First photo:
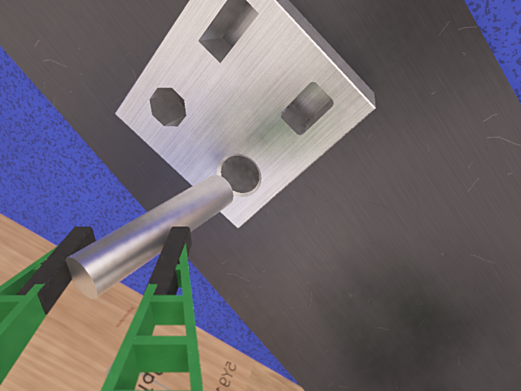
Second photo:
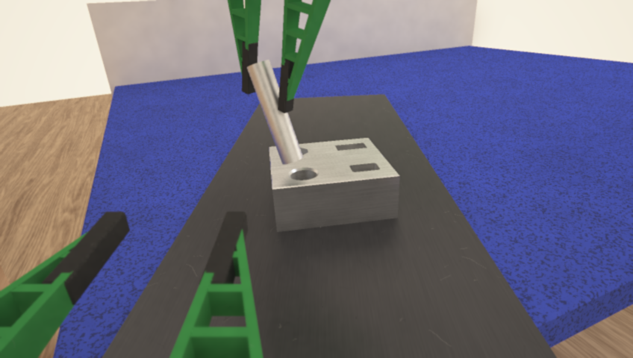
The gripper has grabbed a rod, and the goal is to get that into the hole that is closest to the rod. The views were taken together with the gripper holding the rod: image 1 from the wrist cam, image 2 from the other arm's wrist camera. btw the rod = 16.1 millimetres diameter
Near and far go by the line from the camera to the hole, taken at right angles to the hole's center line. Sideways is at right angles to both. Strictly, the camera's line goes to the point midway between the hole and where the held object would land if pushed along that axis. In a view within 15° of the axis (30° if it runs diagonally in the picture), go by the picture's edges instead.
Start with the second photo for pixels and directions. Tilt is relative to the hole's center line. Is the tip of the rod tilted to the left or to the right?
The tip is tilted to the right.
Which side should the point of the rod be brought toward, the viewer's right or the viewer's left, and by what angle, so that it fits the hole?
The viewer's left, 15°
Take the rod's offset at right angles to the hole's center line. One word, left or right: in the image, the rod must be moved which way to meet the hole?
right
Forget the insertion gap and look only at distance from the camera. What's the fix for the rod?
Move it toward the camera.
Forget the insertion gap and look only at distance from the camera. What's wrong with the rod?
Too far from the camera.
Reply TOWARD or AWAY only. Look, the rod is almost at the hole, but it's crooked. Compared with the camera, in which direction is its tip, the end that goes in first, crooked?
TOWARD
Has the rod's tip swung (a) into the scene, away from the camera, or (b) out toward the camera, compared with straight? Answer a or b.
b
